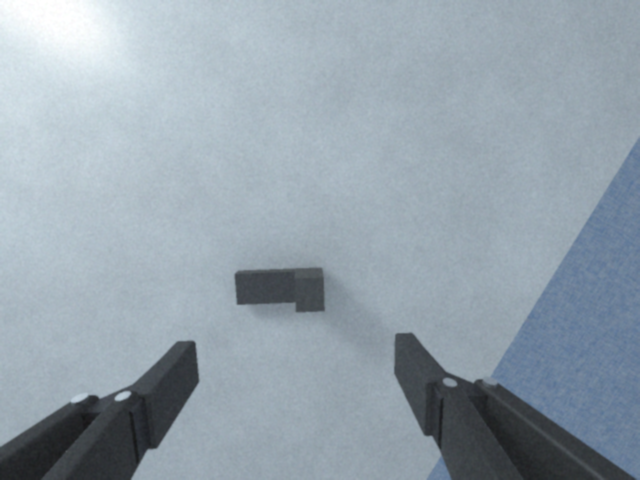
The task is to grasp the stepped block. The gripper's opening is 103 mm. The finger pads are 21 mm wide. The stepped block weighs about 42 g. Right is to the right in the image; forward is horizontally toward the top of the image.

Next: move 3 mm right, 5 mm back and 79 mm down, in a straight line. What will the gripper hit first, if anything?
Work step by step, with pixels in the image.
Path of the gripper's tip: (297, 358) to (306, 307)
Height above the table: 118 mm to 39 mm
Nothing is in the way.
Answer: Nothing
